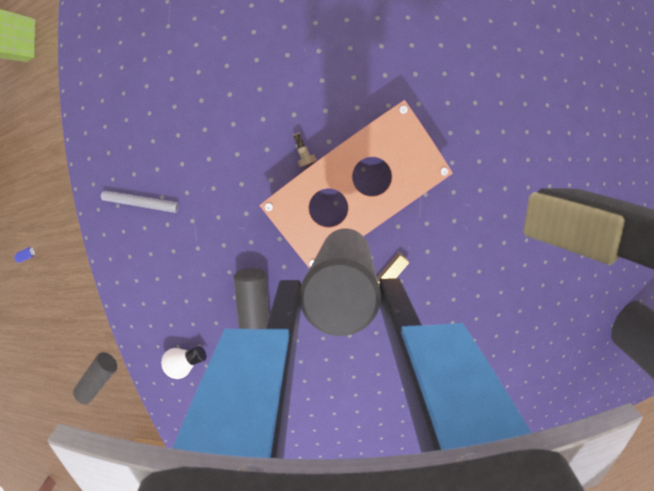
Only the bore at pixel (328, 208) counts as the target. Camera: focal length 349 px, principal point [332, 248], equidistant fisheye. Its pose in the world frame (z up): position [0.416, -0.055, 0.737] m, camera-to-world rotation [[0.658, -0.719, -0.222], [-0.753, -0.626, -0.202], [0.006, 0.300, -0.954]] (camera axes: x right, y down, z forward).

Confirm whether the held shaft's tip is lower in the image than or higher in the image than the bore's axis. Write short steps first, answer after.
Tip at [345, 251], bore at [328, 208]
Gap along the axis ≈ 57.7 mm
Pushed straight in, it lands at [342, 229]
Its miss has a component of 20.9 px toward the bottom of the picture
Scale that way ≈ 1.24 px/mm
Offset = 20.9 / 1.24 = 16.9 mm
Answer: Lower
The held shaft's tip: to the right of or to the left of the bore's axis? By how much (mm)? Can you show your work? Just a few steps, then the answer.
Tip at [345, 251], bore at [328, 208]
Gap along the axis ≈ 57.7 mm
Pushed straight in, it lands at [342, 229]
Its miss has a component of 14.0 px right
Scale that way ≈ 1.27 px/mm
Offset = 14.0 / 1.27 = 11.0 mm
Answer: 11.0 mm right
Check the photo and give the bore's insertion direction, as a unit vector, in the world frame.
[0.00, 0.00, -1.00]
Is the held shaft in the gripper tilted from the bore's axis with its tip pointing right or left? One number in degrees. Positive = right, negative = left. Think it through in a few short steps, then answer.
Tip at [345, 251]
50 mm back along its center line: [343, 269]
If it were straight, that would be at [349, 282]
The difference has a component of 6.6 px left
At about 2.01 px/mm, that's 6.6 / 2.01 = 3.3 mm
Its tail end leans asin(3.3 / 50) = 4° that way, so its tip points right
Answer: 4
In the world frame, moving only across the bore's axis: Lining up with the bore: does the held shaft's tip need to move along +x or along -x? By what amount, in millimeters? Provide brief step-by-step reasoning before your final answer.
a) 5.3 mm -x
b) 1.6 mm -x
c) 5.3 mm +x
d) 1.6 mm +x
Move right ≈ -11.1 mm, along [0.66, -0.75, 0.00]
Move toward the bottom of the picture ≈ -16.8 mm, along [-0.75, -0.66, 0.00]
x: -11.1 × 0.66 + -16.8 × -0.75 = 5.3 mm
Answer: c
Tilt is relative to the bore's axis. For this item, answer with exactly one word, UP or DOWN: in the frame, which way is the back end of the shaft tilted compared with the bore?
UP
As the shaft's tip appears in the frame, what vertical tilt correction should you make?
Tip tilted up
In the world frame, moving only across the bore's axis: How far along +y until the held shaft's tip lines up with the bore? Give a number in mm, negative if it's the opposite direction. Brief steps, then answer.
Move right ≈ -11.1 mm, along [0.66, -0.75, 0.00]
Move toward the bottom of the picture ≈ -16.8 mm, along [-0.75, -0.66, 0.00]
y: -11.1 × -0.75 + -16.8 × -0.66 = 19.4 mm
Answer: 19.4
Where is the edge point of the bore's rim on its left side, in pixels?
[308, 208]
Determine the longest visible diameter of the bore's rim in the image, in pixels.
40
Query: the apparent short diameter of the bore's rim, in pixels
39
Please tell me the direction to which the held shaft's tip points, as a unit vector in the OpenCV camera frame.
[0.06, -0.17, 0.98]
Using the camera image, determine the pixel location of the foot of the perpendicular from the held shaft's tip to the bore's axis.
[328, 225]
